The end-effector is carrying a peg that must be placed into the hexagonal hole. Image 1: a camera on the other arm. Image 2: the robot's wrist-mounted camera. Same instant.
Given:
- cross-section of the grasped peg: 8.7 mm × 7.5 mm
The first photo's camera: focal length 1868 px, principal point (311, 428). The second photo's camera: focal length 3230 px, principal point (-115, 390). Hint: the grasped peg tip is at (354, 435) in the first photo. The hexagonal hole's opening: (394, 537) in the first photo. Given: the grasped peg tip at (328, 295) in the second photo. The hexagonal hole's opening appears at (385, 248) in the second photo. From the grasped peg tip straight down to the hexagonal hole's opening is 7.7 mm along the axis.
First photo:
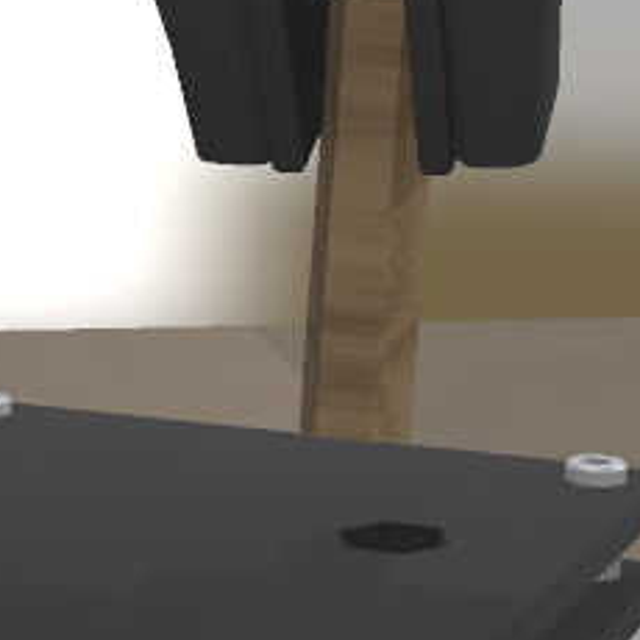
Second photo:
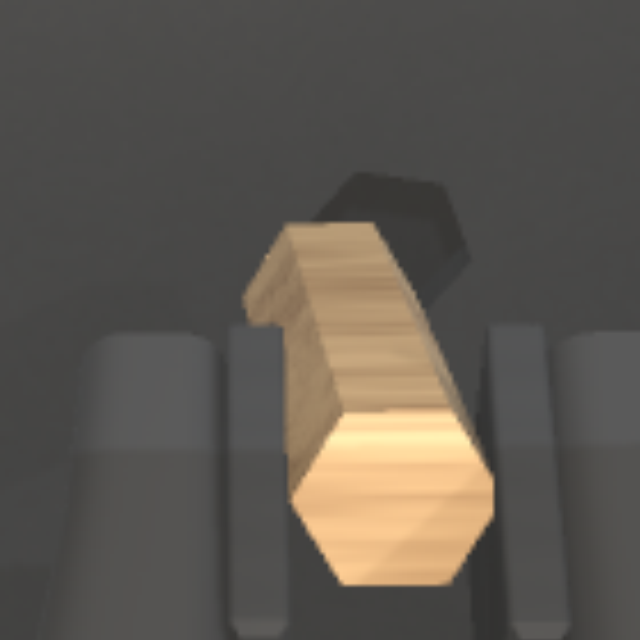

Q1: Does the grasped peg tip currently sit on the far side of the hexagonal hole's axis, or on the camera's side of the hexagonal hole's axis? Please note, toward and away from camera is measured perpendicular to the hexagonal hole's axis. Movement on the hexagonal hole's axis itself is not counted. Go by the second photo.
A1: Camera's side

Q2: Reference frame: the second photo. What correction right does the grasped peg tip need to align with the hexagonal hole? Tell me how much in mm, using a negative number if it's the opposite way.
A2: 3.2

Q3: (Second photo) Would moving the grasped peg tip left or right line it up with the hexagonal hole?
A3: Right

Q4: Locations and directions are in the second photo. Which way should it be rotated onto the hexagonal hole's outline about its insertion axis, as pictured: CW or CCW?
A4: CW

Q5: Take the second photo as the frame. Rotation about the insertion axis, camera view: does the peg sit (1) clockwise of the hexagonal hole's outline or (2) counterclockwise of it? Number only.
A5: 2

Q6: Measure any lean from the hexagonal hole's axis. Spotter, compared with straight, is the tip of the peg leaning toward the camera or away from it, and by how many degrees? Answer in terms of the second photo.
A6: Away from the camera, 7°
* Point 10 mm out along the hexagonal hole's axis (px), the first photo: (396, 409)
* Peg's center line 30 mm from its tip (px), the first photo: (383, 37)
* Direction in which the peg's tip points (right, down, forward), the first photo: [-0.07, 0.99, 0.10]
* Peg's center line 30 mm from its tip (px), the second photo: (388, 474)
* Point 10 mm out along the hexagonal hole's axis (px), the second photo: (398, 319)
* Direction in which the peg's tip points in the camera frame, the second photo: [0.05, -0.28, 0.96]
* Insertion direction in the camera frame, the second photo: [0.07, -0.40, 0.91]
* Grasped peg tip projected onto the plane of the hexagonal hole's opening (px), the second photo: (321, 241)
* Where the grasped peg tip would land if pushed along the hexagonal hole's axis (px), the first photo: (352, 532)

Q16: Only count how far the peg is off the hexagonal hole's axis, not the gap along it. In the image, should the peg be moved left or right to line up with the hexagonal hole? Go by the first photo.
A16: Right

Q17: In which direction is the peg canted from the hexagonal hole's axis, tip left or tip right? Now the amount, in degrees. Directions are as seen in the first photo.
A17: Left, 3°

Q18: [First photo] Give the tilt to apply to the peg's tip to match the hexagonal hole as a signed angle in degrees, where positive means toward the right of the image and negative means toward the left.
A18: +3°
